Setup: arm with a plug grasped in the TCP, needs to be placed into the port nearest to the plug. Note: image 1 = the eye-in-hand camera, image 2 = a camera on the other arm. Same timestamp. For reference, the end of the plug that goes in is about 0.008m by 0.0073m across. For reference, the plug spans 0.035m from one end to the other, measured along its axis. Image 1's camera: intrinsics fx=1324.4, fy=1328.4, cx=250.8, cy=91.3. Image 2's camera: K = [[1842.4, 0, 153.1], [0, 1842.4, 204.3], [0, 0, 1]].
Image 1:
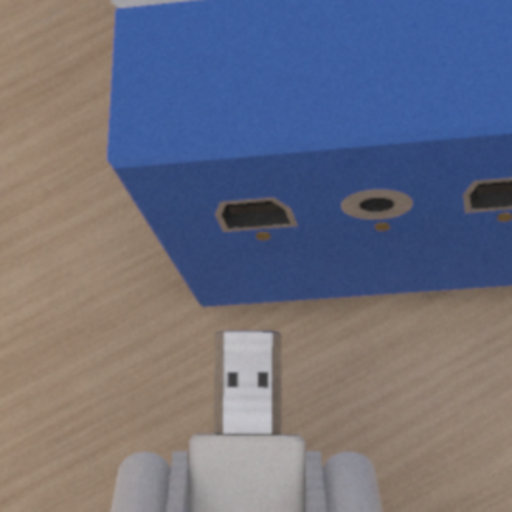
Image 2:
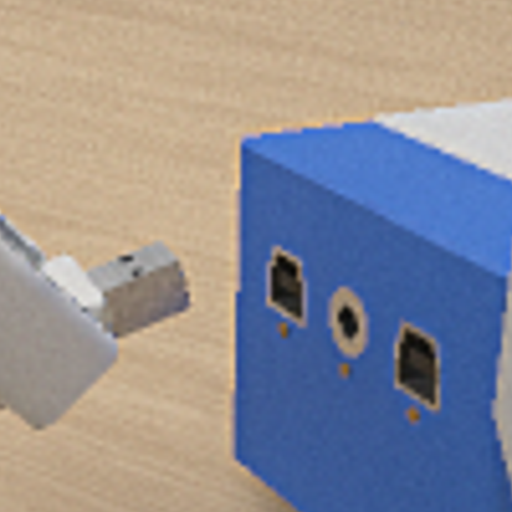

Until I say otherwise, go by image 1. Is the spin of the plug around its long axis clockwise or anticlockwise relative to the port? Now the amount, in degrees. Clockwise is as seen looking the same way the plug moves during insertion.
11 degrees clockwise
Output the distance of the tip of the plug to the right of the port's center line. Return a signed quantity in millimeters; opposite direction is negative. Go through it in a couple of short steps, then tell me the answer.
Tip at (248, 332), port at (254, 214)
Gap along the axis ≈ 17.5 mm
Pushed straight in, it lands at (248, 200)
Its miss has a component of 5.8 px to the left
Scale that way ≈ 7.76 px/mm
Offset = 5.8 / 7.76 = 0.7 mm
Answer: -0.7
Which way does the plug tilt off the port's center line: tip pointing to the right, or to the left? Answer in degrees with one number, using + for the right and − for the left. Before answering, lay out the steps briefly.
Tip at (248, 332)
20 mm back along its center line: (246, 505)
If it were straight, that would be at (248, 501)
The difference has a component of 1.6 px to the left
At about 8.67 px/mm, that's 1.6 / 8.67 = 0.2 mm
Its tail end leans asin(0.2 / 20) = 1° that way, so its tip points to the right
Answer: 1
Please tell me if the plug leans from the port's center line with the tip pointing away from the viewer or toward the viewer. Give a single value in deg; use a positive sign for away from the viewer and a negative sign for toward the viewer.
-16
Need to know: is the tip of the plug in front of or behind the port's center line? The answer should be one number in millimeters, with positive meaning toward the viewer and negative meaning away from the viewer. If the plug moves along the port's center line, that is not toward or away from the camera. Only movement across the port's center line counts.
4.4
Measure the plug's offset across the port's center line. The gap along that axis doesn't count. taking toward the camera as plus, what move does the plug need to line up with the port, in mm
-4.4 mm
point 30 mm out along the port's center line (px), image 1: (254, 445)
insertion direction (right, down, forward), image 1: [0.00, -0.87, 0.49]
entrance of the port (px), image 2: (286, 284)
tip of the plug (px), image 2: (174, 271)
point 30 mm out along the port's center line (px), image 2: (88, 316)
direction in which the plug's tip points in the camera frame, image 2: [0.89, -0.36, 0.27]
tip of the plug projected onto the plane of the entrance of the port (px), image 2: (288, 253)
